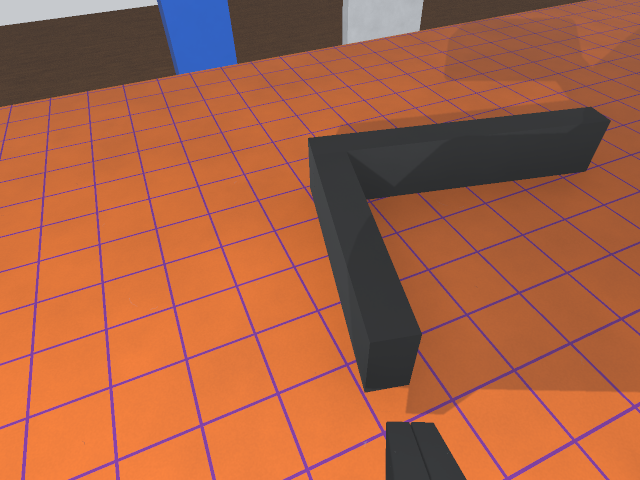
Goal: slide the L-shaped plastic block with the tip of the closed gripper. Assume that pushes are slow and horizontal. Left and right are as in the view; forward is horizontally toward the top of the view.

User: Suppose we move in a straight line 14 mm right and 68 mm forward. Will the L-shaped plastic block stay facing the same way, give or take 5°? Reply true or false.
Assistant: true
